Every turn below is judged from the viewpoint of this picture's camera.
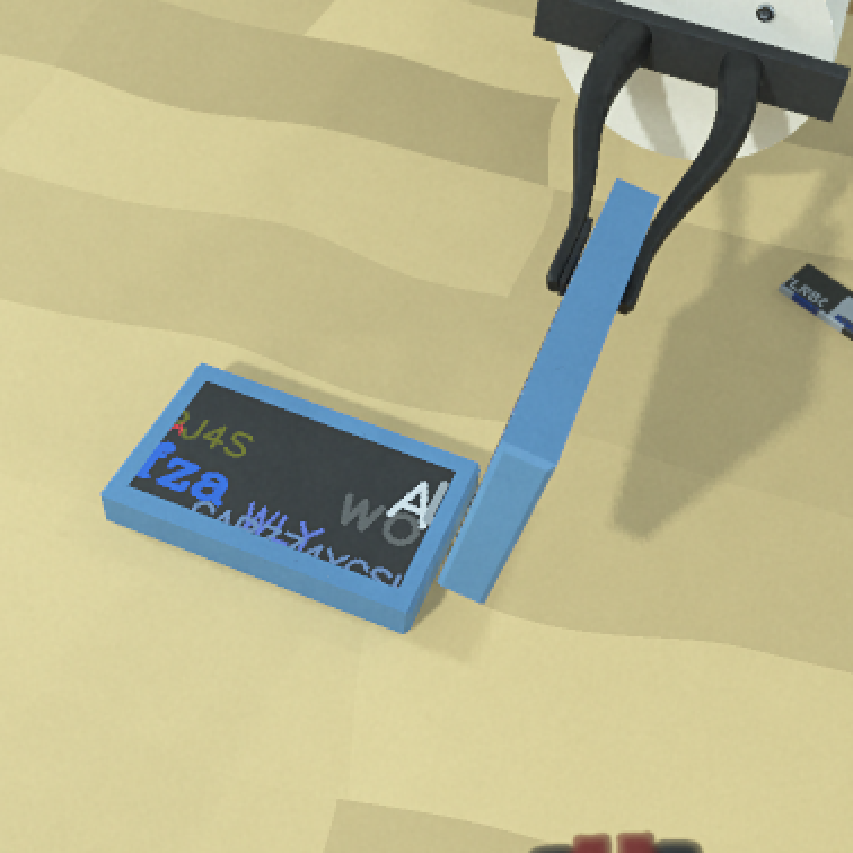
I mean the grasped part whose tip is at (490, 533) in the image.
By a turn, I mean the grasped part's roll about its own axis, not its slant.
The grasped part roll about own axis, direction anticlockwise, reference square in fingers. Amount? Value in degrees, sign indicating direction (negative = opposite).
-8.7

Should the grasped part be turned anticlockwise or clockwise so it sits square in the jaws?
anticlockwise
